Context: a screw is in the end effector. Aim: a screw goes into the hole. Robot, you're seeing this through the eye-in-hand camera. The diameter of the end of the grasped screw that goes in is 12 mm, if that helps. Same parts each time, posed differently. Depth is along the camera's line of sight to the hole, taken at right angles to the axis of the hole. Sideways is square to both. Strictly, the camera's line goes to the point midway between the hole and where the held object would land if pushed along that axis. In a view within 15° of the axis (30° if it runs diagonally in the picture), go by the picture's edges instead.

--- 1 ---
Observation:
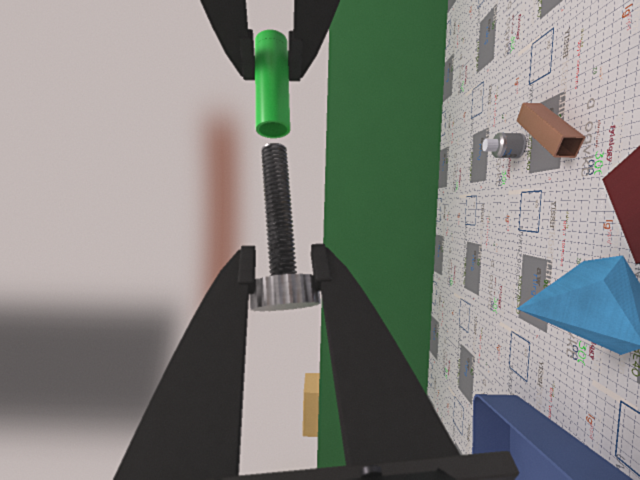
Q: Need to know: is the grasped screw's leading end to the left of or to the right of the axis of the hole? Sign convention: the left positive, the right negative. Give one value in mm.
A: -0.1

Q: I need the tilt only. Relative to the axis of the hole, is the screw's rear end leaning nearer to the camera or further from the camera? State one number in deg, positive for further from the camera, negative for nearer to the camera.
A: -1

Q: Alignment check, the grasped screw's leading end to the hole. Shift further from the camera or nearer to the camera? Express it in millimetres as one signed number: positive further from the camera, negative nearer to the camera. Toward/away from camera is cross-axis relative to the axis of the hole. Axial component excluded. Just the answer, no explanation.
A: +2.0

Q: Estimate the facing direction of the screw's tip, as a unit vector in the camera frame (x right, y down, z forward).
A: [-0.10, -0.96, 0.26]

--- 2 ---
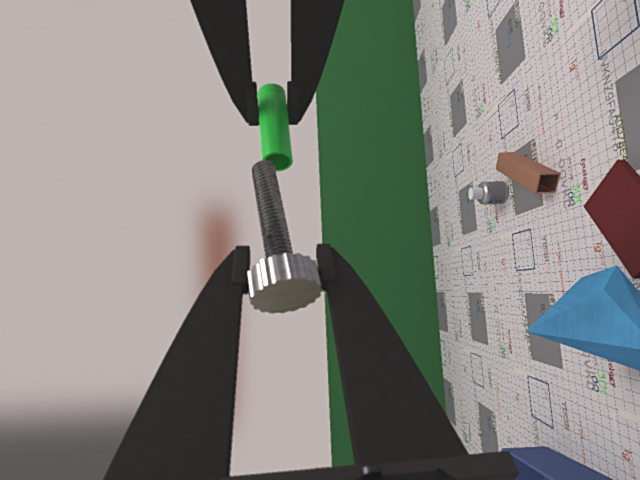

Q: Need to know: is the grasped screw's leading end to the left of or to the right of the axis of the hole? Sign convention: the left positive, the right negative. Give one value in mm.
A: +7.5

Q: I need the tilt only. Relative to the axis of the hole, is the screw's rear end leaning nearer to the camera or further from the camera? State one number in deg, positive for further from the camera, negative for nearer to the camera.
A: -9

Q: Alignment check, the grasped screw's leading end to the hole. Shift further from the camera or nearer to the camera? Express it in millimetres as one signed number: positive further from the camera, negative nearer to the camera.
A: +6.3

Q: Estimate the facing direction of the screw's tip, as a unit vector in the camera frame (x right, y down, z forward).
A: [-0.21, -0.80, 0.56]

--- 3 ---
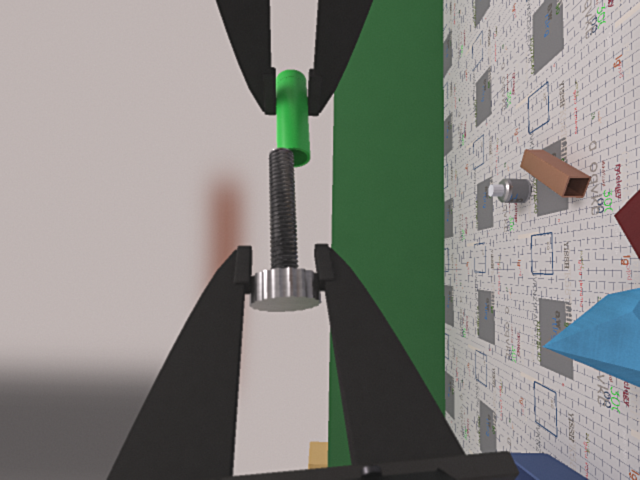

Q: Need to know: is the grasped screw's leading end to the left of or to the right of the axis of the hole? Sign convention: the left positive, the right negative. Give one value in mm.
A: +6.0

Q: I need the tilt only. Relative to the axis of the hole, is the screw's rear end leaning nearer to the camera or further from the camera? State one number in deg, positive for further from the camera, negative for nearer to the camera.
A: +1

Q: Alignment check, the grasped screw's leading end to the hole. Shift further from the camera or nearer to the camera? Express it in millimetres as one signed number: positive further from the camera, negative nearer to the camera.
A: +3.5

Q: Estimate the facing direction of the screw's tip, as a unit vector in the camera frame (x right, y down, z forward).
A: [-0.06, -0.93, 0.37]

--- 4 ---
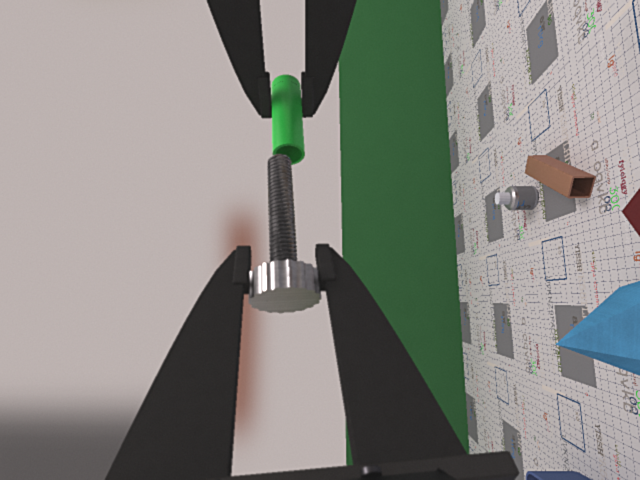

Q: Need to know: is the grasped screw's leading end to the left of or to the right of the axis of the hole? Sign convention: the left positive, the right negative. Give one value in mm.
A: +4.8

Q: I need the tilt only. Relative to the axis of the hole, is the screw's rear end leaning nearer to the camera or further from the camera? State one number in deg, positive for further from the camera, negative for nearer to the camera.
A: -2

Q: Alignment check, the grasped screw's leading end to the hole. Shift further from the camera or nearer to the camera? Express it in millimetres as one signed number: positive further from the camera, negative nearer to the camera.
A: +1.7

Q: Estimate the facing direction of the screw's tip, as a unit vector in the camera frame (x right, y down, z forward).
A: [-0.09, -0.87, 0.49]

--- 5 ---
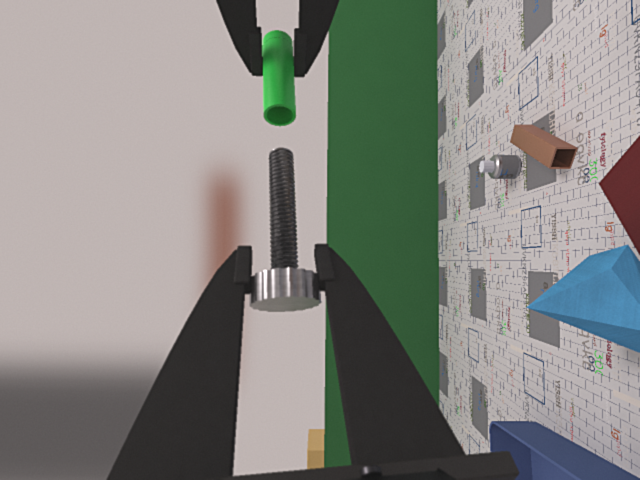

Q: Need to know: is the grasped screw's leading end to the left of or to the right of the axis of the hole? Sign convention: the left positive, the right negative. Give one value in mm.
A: 0.0

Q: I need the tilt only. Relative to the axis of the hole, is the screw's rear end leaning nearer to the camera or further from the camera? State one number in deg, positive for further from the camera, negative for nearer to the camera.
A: 0

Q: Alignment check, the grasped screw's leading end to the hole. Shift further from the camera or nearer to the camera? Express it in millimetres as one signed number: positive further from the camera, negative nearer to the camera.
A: 0.0

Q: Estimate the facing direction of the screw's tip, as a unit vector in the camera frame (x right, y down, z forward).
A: [-0.06, -0.93, 0.37]

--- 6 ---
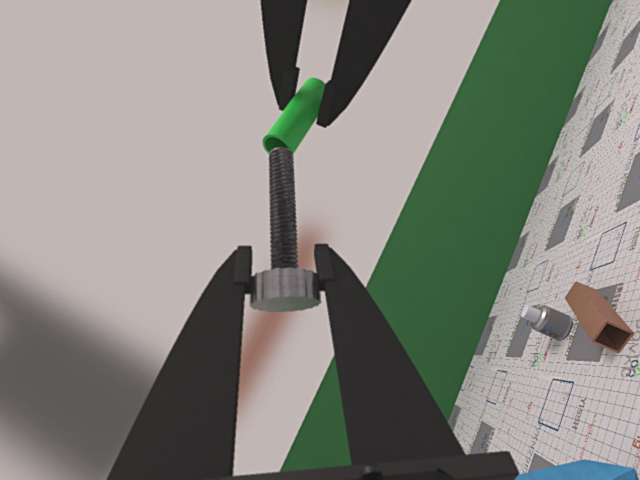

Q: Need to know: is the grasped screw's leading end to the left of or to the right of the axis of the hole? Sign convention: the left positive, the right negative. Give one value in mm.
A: -3.1

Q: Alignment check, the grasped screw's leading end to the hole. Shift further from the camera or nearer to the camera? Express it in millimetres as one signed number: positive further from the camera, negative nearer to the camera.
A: +4.4

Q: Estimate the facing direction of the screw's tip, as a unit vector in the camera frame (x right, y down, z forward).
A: [-0.06, -0.93, 0.37]

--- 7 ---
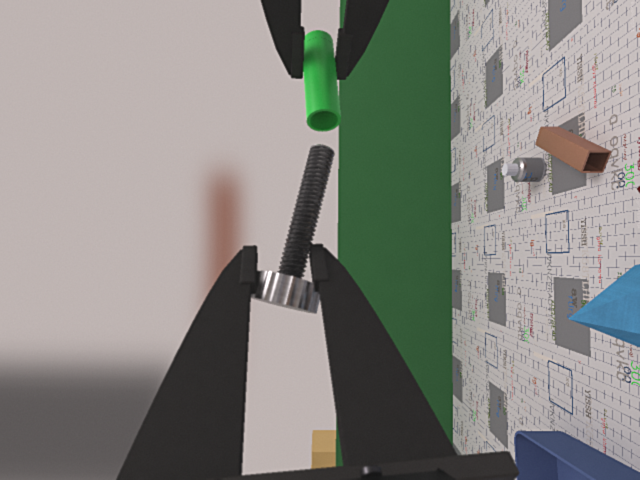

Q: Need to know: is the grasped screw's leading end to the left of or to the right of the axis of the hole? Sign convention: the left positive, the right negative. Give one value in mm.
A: +1.7

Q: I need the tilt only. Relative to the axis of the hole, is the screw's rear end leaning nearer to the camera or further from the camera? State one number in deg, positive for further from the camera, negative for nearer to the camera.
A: +7

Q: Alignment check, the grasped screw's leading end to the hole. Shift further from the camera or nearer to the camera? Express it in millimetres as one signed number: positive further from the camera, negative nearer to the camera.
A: -1.3

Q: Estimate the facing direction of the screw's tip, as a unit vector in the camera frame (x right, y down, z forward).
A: [0.23, -0.95, 0.23]

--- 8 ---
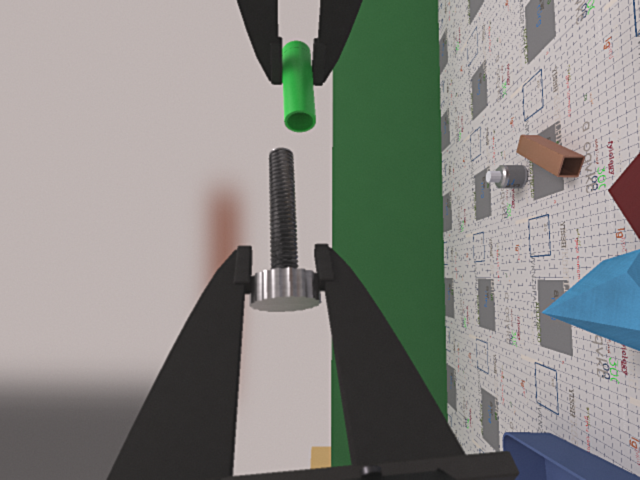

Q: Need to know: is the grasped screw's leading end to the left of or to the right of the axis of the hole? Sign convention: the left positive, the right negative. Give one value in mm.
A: +10.1

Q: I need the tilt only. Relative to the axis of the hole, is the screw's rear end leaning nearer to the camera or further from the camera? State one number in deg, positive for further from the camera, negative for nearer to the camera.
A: +2

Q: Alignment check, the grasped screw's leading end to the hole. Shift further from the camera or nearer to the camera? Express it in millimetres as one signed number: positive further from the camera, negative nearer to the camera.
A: +3.6

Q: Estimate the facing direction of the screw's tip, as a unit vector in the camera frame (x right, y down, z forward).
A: [-0.06, -0.93, 0.37]
